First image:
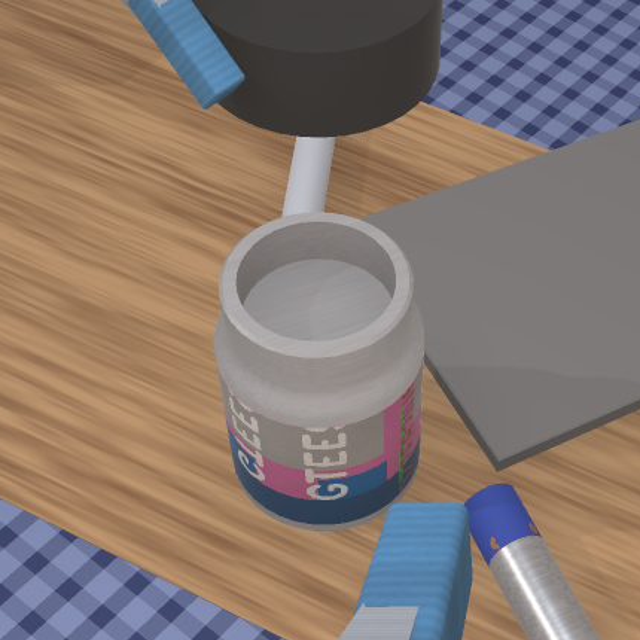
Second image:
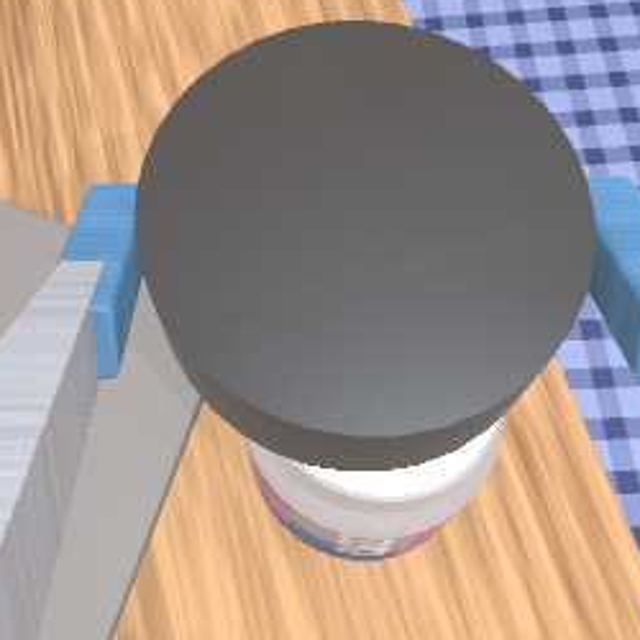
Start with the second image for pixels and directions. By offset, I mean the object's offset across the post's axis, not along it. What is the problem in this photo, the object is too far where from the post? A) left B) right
A
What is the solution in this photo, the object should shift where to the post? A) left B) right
B
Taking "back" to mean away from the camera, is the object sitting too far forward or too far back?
too far forward
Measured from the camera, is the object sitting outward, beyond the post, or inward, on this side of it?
Inward
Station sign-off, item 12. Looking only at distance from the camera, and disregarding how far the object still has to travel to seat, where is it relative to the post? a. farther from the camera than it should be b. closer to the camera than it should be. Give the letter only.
b
